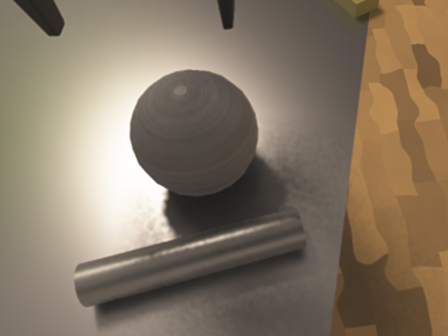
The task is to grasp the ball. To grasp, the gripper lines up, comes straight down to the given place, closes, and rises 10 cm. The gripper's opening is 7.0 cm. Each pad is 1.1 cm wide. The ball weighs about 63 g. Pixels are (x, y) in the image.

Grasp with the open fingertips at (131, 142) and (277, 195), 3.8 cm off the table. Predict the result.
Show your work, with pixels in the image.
Way in: a finger hits the ball at (131, 127).
Answer: A finger hits the ball on the way in.
